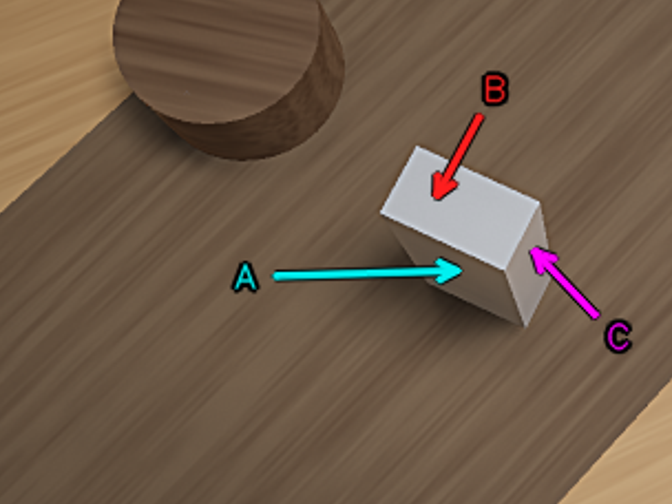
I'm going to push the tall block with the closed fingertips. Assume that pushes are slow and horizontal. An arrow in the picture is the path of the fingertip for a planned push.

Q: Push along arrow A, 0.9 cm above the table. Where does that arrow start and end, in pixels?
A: From (276, 276) to (457, 270)

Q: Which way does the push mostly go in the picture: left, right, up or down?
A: right

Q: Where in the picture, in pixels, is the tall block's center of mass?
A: (477, 247)

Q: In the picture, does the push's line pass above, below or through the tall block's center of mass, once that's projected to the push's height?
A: Through it

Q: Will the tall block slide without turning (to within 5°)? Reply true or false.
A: true
